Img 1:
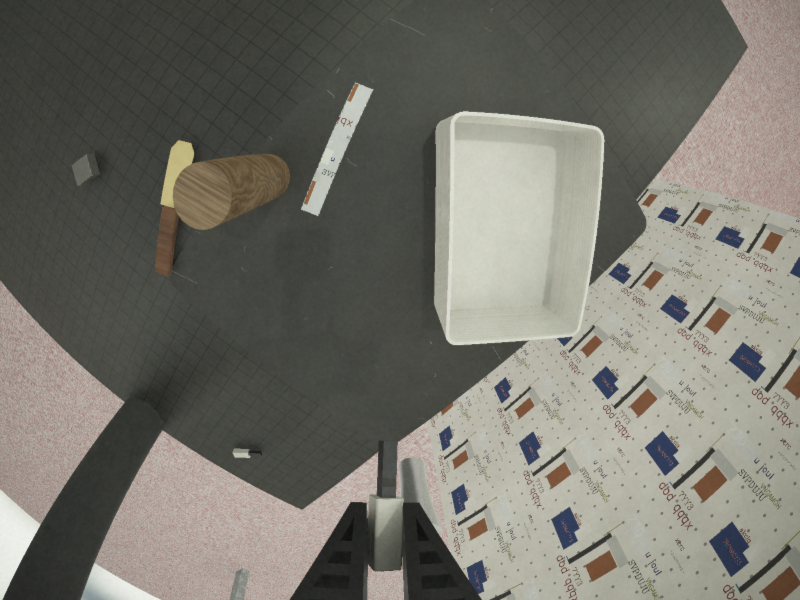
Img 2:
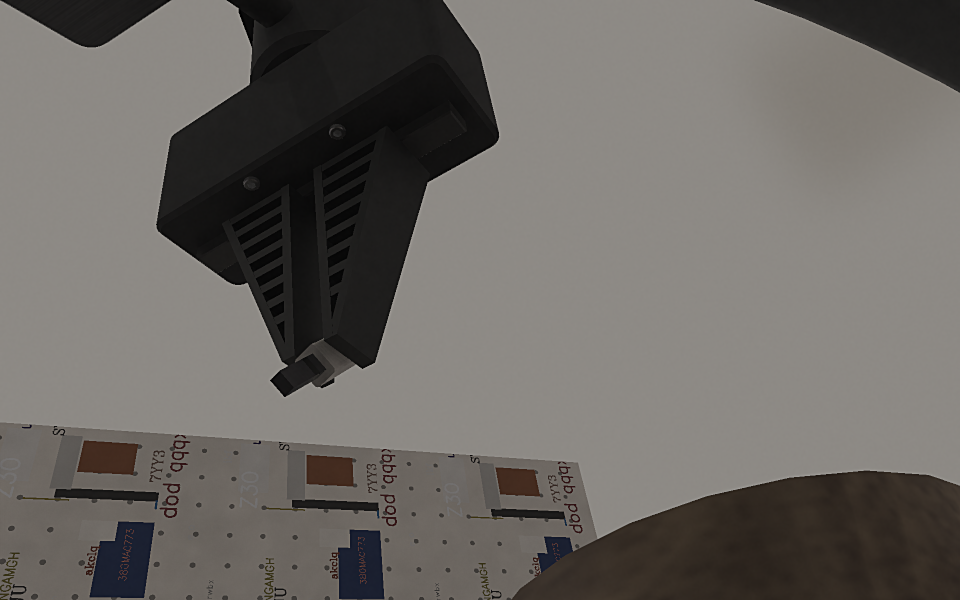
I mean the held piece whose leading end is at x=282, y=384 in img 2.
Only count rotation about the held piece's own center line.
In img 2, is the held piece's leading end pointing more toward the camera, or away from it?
Toward
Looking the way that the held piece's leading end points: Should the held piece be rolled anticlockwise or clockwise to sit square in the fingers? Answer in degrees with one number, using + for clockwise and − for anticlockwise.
-16
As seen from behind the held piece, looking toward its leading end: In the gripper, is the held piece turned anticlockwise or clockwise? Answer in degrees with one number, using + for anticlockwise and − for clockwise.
-16
